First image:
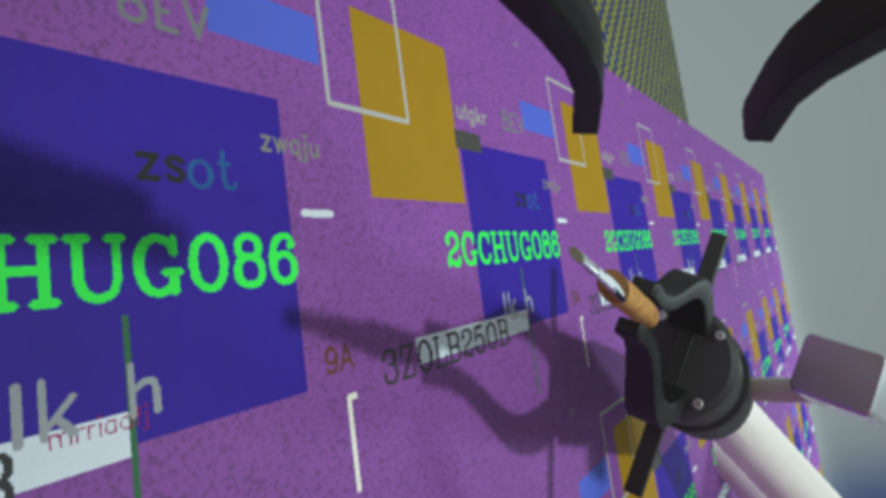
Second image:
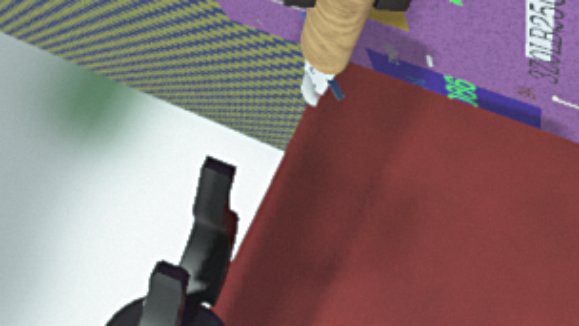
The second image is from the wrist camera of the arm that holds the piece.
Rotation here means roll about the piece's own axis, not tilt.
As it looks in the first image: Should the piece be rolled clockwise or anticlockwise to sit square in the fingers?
Anticlockwise
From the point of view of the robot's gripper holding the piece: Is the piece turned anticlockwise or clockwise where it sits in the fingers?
Anticlockwise
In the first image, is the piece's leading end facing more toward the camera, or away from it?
Toward
